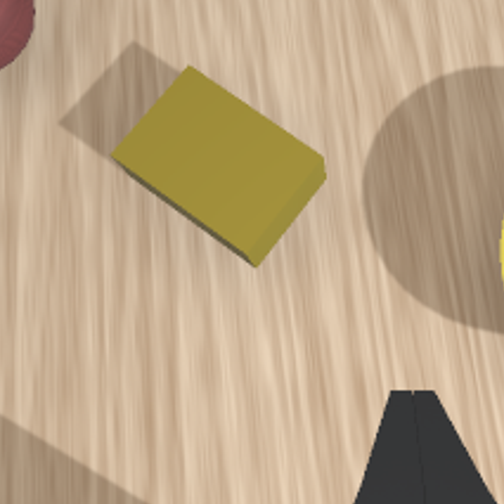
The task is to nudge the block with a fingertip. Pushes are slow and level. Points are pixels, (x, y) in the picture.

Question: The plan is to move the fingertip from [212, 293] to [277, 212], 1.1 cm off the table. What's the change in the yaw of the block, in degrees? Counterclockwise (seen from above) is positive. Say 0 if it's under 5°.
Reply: 29
